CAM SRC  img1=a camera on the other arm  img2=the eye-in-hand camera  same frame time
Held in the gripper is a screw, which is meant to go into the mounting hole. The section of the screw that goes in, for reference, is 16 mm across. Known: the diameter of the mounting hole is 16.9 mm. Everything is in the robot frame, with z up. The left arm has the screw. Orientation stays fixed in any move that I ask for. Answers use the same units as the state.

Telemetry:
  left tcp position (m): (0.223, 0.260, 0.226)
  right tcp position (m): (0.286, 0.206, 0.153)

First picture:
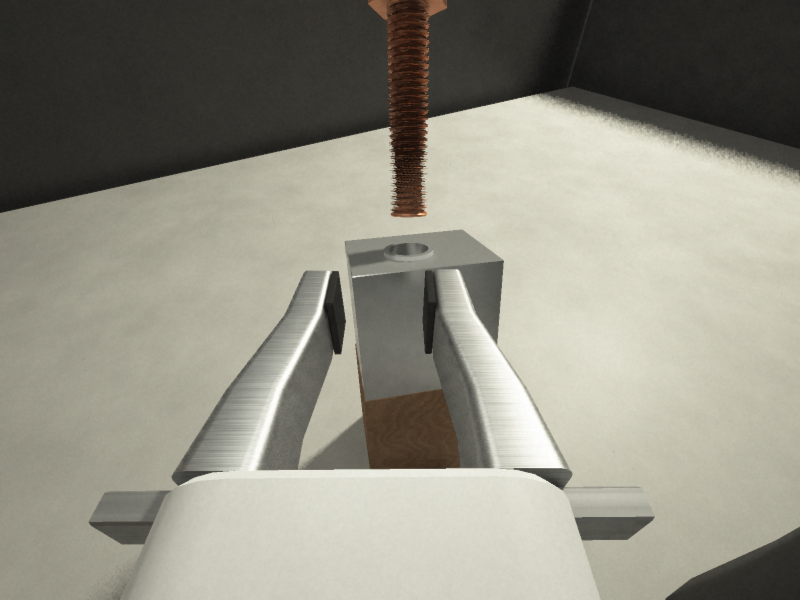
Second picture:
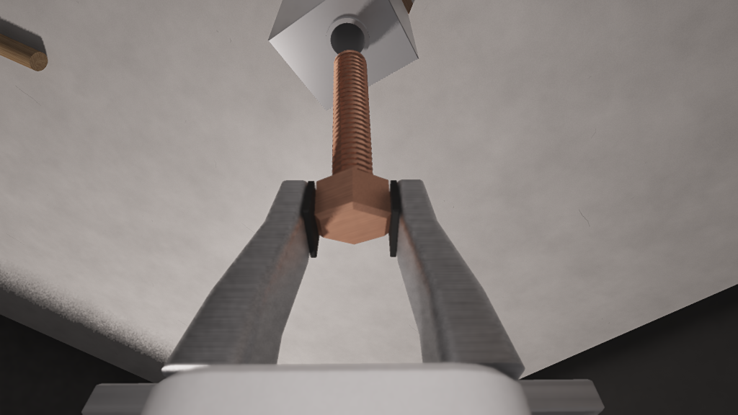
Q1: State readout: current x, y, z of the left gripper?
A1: (0.223, 0.260, 0.226)
